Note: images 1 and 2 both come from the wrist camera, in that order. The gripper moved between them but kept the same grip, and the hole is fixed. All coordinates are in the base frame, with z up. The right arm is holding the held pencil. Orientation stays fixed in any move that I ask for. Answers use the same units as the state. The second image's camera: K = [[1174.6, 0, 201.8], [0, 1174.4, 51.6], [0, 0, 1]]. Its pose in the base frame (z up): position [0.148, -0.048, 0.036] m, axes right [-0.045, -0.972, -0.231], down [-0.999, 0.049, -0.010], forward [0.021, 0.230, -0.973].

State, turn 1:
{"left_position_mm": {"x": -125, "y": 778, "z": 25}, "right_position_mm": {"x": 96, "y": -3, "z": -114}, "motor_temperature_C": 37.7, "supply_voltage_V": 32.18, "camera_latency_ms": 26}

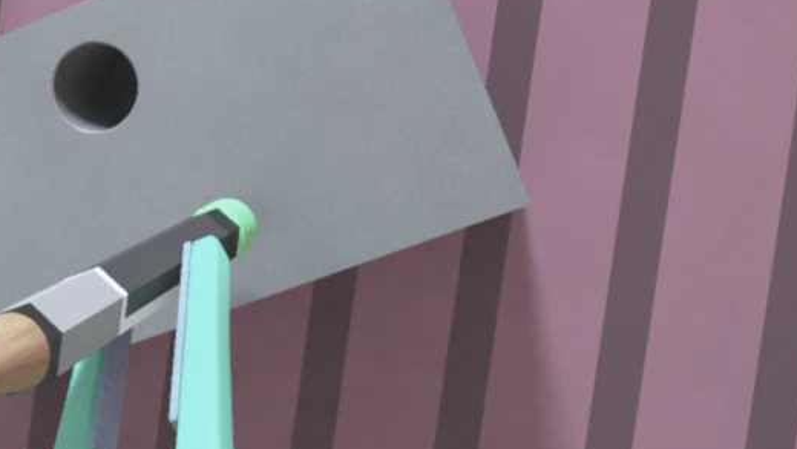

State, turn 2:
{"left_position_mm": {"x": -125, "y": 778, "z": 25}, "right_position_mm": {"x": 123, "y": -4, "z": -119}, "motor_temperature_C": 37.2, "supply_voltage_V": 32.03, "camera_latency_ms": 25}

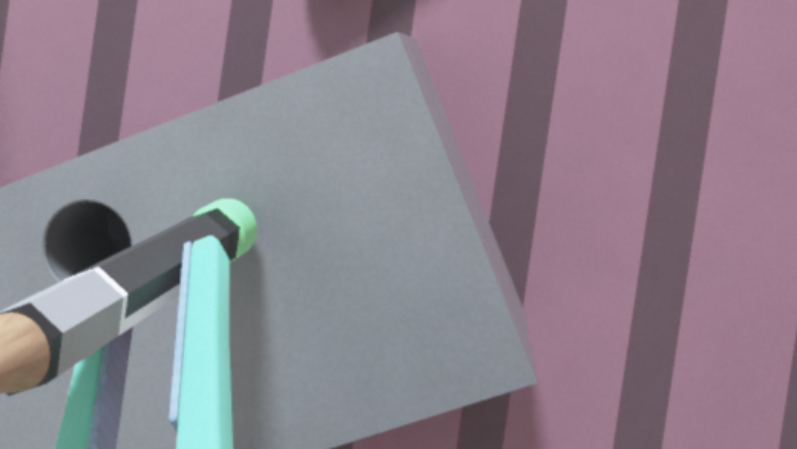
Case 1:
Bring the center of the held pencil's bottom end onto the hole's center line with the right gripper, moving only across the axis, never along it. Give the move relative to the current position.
{"x": -3, "y": 25, "z": 0}
